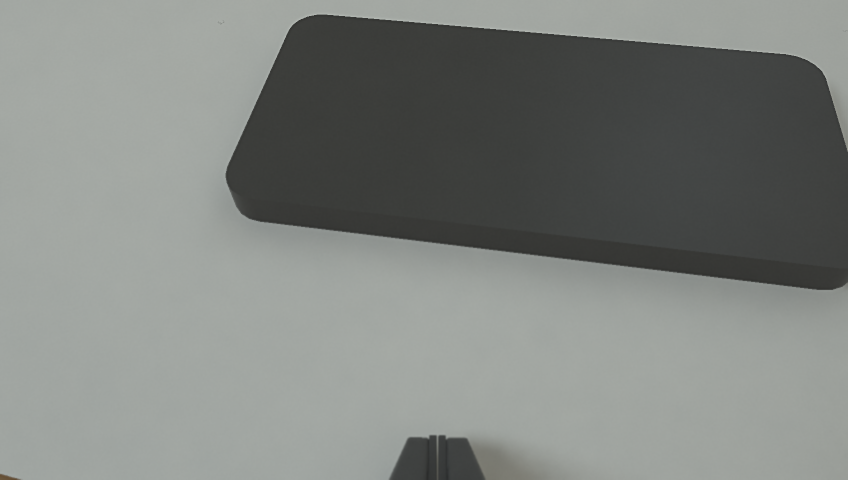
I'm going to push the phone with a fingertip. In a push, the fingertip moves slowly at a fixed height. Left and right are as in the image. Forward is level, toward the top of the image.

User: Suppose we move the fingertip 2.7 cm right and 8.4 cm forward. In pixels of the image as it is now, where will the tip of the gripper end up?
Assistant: (529, 148)

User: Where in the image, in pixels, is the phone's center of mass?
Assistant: (538, 133)

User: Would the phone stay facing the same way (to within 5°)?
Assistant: Yes

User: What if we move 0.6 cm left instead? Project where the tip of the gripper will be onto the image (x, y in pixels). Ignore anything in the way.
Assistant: (407, 452)

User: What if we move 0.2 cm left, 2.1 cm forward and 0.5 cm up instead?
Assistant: (425, 350)

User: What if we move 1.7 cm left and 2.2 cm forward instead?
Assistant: (359, 354)
